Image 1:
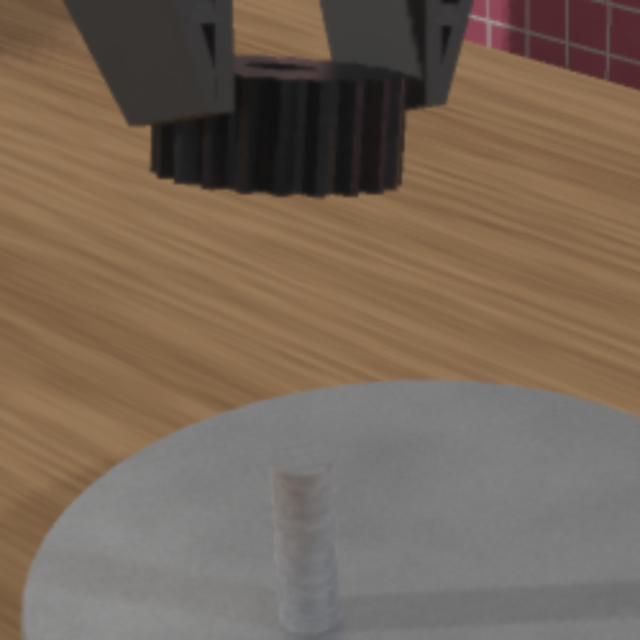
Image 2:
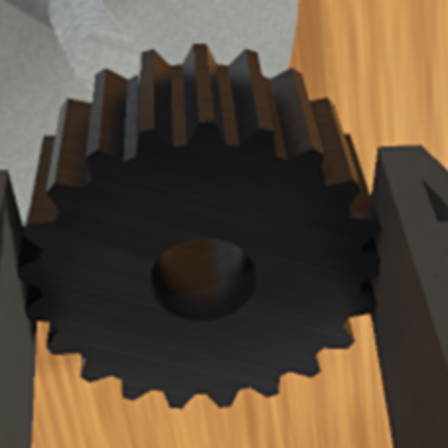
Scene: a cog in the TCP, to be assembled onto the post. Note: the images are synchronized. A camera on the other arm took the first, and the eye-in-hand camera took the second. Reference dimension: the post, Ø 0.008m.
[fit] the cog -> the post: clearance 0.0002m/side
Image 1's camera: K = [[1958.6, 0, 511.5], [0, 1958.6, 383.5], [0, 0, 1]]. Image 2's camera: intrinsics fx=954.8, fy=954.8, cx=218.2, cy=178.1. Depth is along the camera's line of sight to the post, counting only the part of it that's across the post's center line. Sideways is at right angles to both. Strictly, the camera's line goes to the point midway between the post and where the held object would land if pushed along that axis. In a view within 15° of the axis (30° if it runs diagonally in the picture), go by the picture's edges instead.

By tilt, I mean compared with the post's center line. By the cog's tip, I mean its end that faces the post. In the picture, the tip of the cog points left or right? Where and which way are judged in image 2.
right
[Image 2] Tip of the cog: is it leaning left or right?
Right.
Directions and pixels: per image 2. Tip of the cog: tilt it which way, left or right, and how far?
15.7° to the left
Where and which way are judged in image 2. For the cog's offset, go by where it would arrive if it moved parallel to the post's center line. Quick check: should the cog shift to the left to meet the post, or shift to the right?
It should shift to the left.
